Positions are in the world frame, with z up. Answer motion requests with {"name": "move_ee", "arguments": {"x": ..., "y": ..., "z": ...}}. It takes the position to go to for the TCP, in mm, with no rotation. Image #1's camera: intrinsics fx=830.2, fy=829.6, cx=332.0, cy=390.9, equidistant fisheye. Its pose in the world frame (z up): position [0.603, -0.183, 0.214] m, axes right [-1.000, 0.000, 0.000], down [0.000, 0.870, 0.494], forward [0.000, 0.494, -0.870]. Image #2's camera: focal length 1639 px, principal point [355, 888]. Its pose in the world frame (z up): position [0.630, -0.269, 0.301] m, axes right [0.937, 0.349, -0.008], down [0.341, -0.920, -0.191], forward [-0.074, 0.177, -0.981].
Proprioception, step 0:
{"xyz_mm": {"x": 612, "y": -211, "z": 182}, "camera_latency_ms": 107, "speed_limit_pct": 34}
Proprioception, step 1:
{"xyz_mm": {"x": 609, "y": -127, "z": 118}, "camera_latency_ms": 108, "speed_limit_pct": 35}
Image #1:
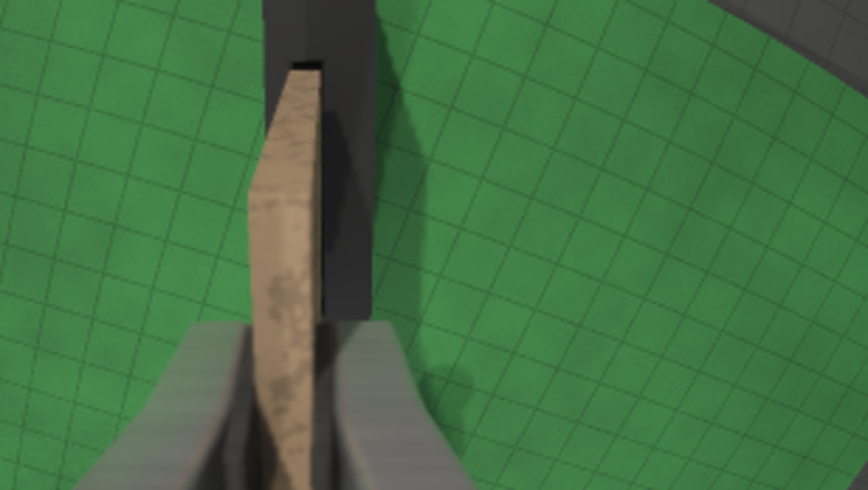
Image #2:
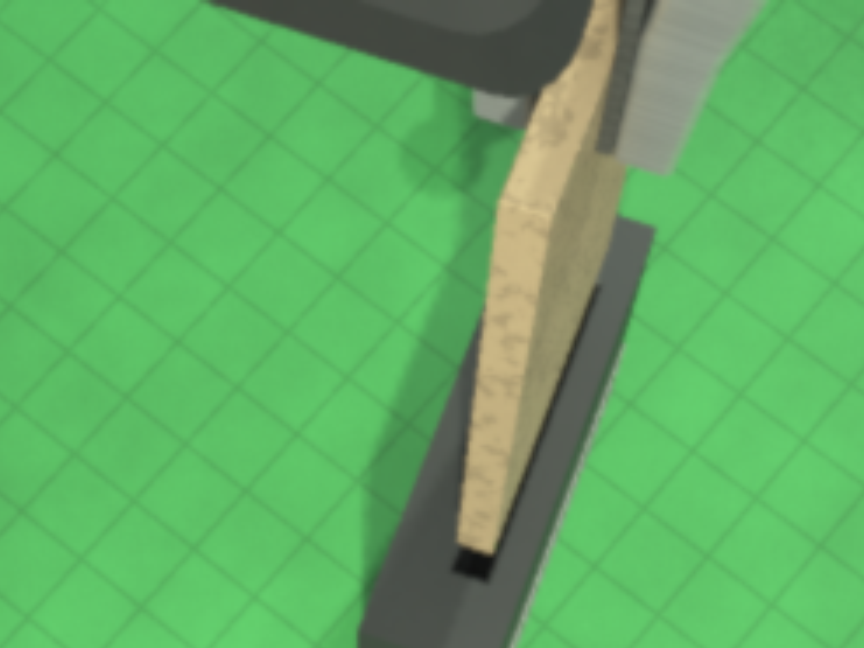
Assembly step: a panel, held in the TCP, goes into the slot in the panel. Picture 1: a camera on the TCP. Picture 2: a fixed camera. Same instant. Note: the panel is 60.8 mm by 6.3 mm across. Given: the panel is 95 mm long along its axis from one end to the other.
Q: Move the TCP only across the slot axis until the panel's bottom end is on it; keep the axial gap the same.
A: {"name": "move_ee", "arguments": {"x": 609, "y": -127, "z": 118}}
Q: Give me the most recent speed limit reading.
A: 35%
